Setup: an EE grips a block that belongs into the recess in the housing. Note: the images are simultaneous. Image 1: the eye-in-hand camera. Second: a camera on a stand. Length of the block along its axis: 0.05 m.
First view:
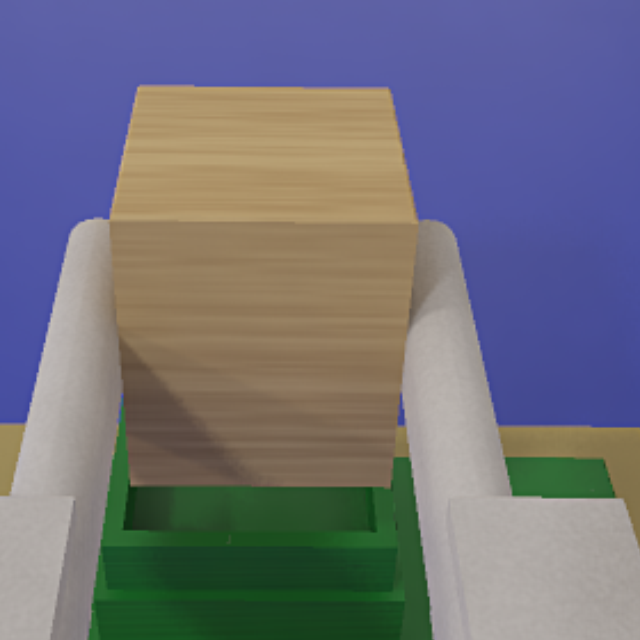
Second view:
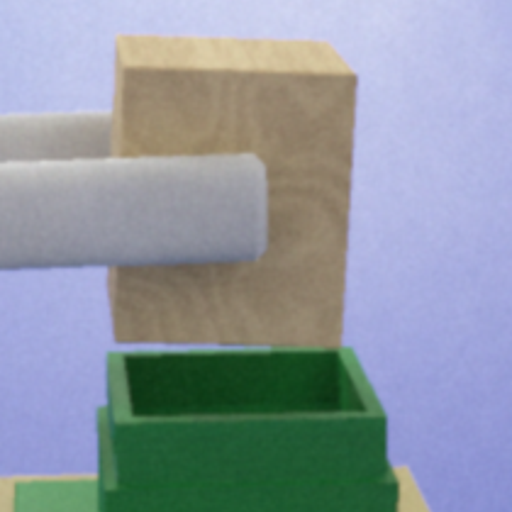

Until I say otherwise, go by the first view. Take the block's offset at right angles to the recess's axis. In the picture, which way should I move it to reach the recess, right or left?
left

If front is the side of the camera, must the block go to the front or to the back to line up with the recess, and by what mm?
To the back, 4.0 mm.

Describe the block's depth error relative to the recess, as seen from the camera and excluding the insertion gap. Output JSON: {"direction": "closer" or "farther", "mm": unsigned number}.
{"direction": "closer", "mm": 4.0}

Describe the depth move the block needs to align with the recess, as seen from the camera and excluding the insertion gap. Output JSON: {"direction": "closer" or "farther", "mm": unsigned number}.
{"direction": "farther", "mm": 4.0}

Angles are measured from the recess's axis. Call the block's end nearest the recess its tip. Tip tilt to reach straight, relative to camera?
3° away from the camera.

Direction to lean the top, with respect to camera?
Toward the camera.

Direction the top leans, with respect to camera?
Away from the camera.
